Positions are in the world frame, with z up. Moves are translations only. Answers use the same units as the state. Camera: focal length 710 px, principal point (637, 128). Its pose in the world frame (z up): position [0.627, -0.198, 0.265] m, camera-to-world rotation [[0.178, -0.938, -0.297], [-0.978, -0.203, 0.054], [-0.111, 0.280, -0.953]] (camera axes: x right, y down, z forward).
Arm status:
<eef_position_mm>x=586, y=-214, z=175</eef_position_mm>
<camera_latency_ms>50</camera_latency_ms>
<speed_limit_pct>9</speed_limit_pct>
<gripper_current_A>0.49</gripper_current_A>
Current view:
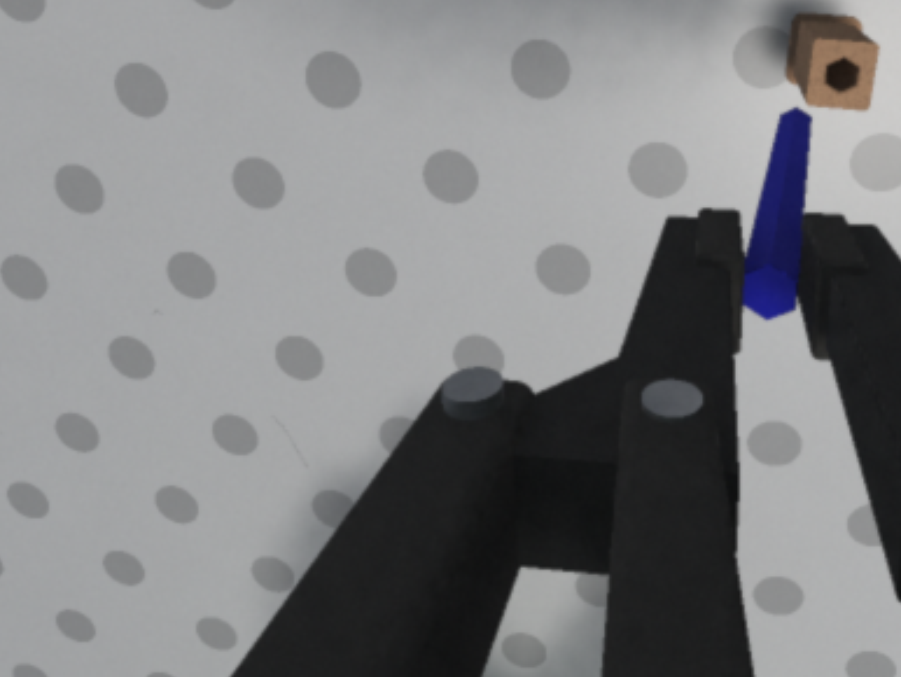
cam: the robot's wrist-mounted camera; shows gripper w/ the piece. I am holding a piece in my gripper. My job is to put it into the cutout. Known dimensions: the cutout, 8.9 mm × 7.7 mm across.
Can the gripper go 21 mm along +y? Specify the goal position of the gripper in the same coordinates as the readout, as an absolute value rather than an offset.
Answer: x=586, y=-193, z=175

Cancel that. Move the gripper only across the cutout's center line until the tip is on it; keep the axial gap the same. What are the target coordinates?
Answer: x=594, y=-226, z=175
